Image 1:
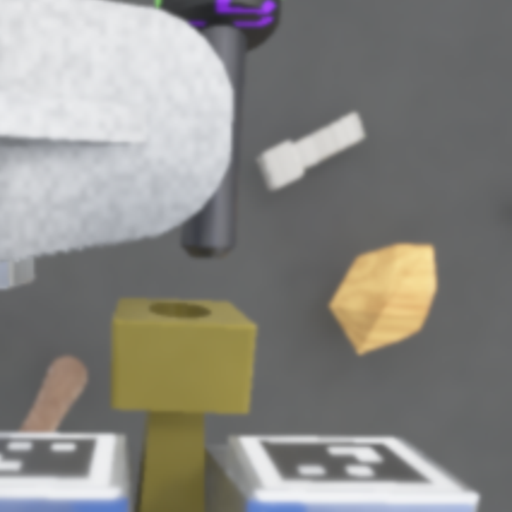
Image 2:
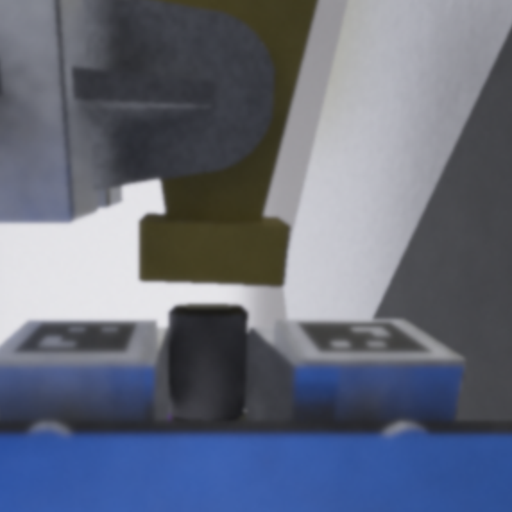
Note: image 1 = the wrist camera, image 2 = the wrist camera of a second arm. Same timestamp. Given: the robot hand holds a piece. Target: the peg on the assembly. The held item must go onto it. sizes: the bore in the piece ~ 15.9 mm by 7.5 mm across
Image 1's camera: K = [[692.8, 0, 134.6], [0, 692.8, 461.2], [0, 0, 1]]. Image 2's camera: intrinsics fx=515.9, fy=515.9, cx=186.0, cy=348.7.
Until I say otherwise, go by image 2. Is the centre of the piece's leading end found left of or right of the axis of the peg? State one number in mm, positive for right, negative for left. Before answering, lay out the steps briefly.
Leading end at [210, 275], peg at [208, 304]
Gap along the axis ≈ 5.9 mm
Pushed straight on, it lands at [209, 309]
Its miss has a component of 1.8 px right
Scale that way ≈ 5.67 px/mm
Offset = 1.8 / 5.67 = 0.3 mm
=> 0.3

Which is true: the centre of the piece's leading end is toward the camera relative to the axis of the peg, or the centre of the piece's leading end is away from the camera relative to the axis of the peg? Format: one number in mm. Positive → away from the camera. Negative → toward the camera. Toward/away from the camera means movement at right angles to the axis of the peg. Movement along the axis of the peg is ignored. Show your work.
Image 2: leading end at [210, 275], peg at [208, 304]
Image 1: leading end at [179, 309], peg at [207, 257]
Let g be the gap along the axis, d the offset away from image 2's camera, and s the offset to the right in image 2
s ≈ 0.3 mm
In image 2 it looks 5.0 mm out along the axis: 0.97 g + 0.24 d = 5.0
In image 1 it looks -3.0 mm across the axis (right is positive): 0.99 d - 0.12 s = -3.0
Solving: g = 5.9 mm, d = -3.0 mm
=> -3.0

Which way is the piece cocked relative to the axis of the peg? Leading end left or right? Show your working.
Leading end at [210, 275]
10 mm back along its center line: [213, 214]
If it were straight, that would be at [211, 214]
The difference has a component of 1.9 px right
At about 6.12 px/mm, that's 1.9 / 6.12 = 0.3 mm
Its rear end leans asin(0.3 / 10) = 2° that way, so its leading end points left
=> left

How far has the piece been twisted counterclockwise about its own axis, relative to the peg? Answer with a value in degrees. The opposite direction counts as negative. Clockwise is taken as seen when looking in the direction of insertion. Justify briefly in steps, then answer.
Across its leading end, its midline runs from [141, 272] to [279, 277]
Matched to the peg, that would run from [141, 273] to [278, 277]
So it's rolled about 1° clockwise
=> -1
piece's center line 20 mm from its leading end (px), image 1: [170, 469]
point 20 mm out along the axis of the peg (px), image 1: [200, 426]
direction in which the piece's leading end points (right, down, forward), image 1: [0.04, -0.95, -0.32]
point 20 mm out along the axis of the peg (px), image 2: [209, 187]
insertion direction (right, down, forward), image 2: [0.00, 0.95, 0.32]
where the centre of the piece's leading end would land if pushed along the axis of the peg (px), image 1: [180, 257]

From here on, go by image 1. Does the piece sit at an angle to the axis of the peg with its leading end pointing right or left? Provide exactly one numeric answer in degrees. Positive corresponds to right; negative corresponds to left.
1
